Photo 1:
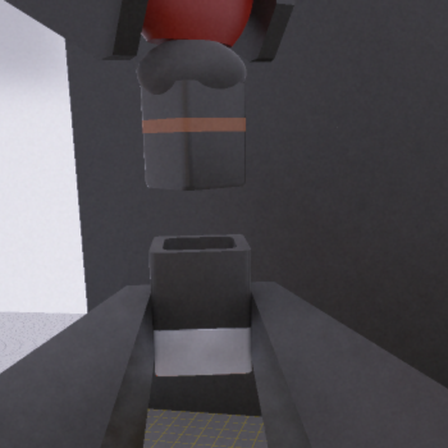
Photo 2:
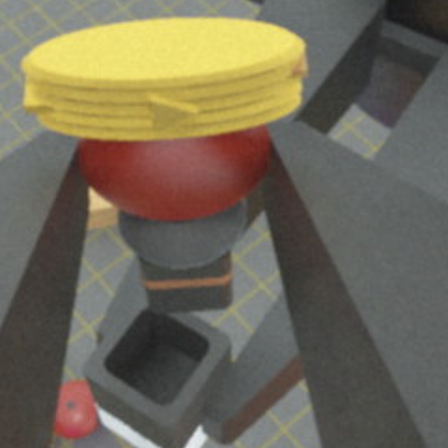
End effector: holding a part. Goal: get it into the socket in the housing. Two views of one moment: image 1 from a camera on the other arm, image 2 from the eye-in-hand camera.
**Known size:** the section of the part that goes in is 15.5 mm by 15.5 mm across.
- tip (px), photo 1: (195, 186)
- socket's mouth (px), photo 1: (199, 242)
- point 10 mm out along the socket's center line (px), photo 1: (197, 197)
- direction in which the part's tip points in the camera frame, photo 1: [0.02, 0.96, 0.28]
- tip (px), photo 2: (189, 276)
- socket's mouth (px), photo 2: (156, 354)
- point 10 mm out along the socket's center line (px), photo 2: (152, 331)
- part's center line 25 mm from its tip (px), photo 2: (180, 200)
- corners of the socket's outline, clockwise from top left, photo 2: (147, 302), (215, 342), (167, 411), (98, 366)
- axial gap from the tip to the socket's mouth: 1.3 cm
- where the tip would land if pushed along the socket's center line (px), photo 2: (193, 309)
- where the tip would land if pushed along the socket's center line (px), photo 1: (197, 252)
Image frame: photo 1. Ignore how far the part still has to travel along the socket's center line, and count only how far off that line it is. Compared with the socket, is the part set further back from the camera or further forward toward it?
Further forward
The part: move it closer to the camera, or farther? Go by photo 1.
Farther
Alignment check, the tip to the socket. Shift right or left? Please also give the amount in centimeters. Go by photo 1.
0.0 cm
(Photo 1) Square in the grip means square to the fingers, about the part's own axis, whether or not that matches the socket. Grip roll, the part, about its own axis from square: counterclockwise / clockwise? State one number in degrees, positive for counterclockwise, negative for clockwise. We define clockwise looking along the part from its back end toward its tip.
0
